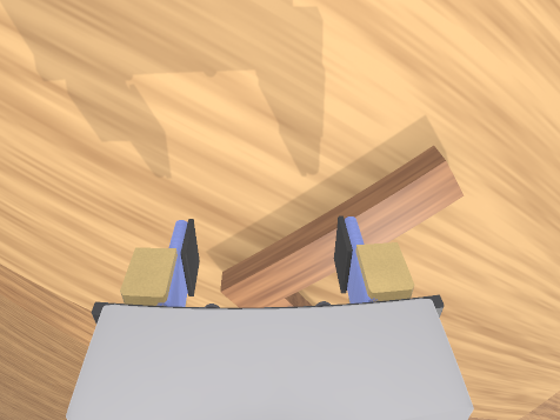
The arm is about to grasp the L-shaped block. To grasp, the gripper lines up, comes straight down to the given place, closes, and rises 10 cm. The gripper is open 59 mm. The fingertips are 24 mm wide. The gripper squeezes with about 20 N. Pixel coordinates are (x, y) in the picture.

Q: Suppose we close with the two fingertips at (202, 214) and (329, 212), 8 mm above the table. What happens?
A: A finger hits the L-shaped block on the way in.
